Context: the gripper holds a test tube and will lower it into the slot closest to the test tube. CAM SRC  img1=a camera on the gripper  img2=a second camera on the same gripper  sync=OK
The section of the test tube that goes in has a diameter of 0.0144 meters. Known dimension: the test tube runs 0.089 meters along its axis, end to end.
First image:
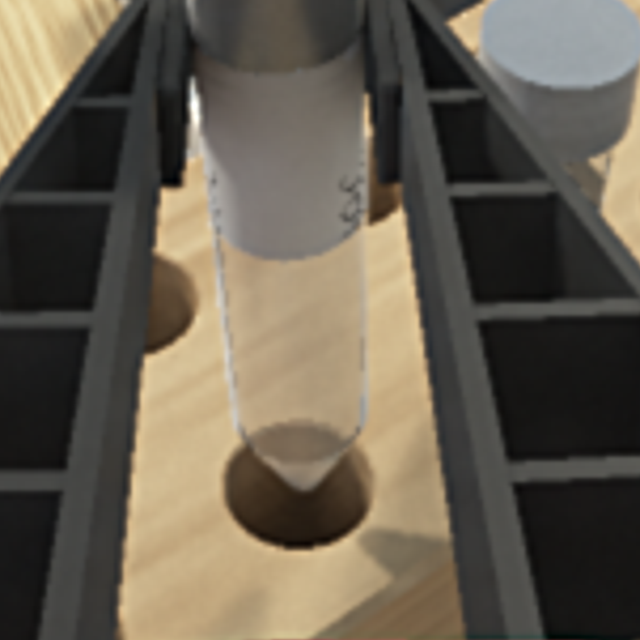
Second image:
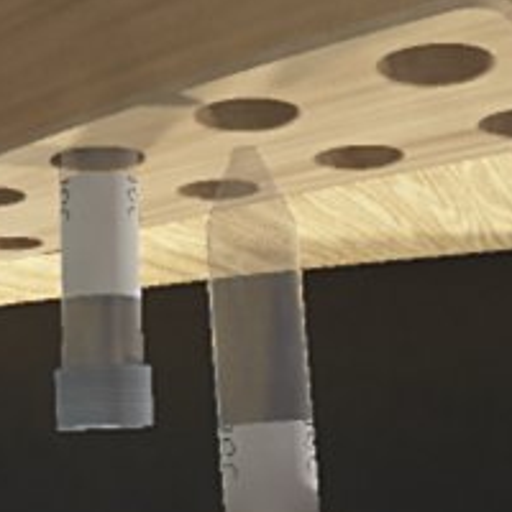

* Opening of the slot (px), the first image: (299, 484)
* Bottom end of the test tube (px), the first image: (303, 476)
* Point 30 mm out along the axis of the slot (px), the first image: (297, 318)
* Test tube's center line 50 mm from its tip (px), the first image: (284, 156)
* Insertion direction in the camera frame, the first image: [0.00, 0.77, 0.63]
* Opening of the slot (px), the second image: (246, 116)
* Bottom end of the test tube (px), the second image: (244, 148)
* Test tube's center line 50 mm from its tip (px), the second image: (268, 461)
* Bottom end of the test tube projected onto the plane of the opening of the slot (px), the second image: (243, 109)
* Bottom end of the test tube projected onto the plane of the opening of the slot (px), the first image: (304, 508)
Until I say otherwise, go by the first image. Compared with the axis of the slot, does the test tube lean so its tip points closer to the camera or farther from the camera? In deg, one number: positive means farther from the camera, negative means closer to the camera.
0
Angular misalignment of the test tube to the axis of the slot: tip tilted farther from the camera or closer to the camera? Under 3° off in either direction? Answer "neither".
neither
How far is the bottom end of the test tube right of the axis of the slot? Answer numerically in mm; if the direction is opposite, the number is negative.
0.5
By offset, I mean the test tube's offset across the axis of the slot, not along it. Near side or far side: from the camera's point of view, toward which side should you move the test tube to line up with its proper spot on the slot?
Far side
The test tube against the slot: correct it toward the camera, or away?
away
